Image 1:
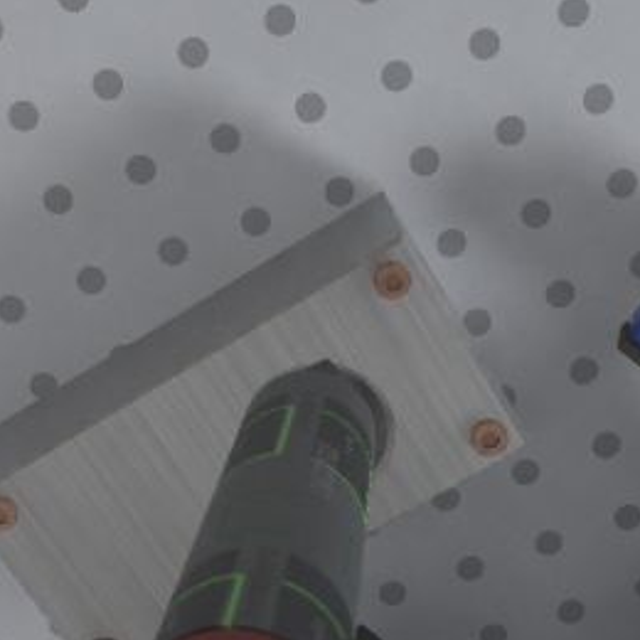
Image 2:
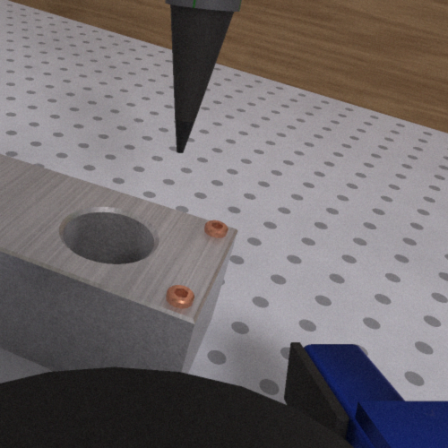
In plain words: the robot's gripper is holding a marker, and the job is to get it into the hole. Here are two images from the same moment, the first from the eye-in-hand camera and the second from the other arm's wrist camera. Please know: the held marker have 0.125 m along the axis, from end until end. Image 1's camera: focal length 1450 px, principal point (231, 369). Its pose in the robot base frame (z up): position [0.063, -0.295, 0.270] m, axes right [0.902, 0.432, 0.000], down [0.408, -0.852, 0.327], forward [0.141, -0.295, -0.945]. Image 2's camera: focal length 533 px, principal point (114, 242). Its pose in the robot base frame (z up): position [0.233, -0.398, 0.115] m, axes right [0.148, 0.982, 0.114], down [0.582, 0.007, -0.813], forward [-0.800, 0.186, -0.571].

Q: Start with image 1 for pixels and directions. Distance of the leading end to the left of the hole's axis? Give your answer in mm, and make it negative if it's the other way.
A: -3.4

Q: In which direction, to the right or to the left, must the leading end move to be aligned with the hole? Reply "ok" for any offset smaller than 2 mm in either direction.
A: left
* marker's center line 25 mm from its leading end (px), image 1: (314, 410)

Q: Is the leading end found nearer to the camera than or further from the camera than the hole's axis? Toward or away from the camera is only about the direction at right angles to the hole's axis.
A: nearer

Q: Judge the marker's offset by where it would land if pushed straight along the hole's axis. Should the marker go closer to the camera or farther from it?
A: Farther
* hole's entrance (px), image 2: (109, 233)
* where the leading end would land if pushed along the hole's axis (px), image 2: (166, 216)
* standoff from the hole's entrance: 20.4 mm
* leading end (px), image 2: (179, 152)
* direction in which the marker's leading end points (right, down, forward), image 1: [0.13, -0.27, 0.96]
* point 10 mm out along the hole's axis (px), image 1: (320, 458)
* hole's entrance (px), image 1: (317, 435)

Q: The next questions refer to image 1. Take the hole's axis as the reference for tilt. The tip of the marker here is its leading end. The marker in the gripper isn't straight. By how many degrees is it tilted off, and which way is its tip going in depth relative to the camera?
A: 5°, tip away from the camera

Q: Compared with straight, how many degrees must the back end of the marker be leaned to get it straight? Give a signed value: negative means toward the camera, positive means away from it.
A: +5°

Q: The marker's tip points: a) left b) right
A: b

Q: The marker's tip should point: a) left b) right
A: a
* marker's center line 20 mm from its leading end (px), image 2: (191, 75)
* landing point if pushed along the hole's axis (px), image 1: (319, 324)
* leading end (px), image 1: (326, 363)
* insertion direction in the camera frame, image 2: [-0.11, 0.81, 0.57]
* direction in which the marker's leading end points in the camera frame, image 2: [-0.09, 0.89, 0.45]
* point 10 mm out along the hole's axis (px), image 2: (113, 201)
